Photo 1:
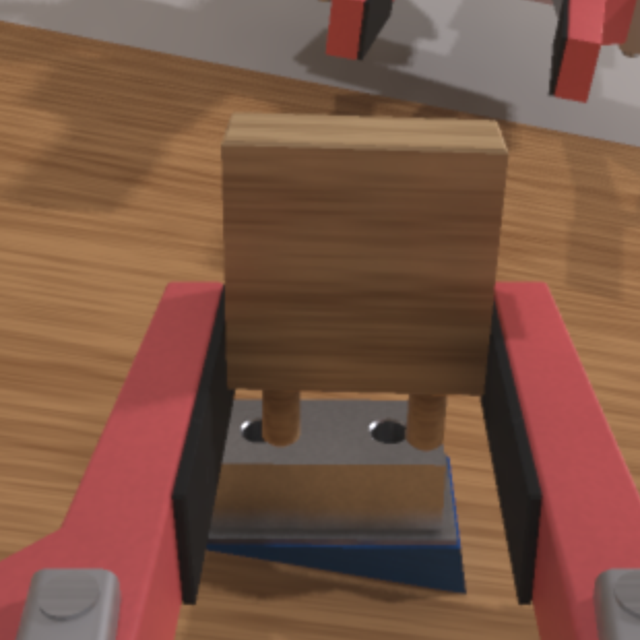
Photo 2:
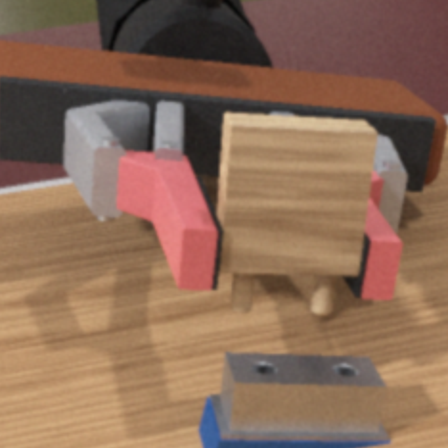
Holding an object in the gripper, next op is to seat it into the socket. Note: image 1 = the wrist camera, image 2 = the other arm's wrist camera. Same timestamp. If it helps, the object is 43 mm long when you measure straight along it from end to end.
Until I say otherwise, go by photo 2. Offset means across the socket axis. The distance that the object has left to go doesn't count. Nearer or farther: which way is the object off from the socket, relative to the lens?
Farther
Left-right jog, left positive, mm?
-7 mm
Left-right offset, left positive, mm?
7 mm
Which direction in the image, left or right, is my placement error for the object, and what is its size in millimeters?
Left, 7 mm
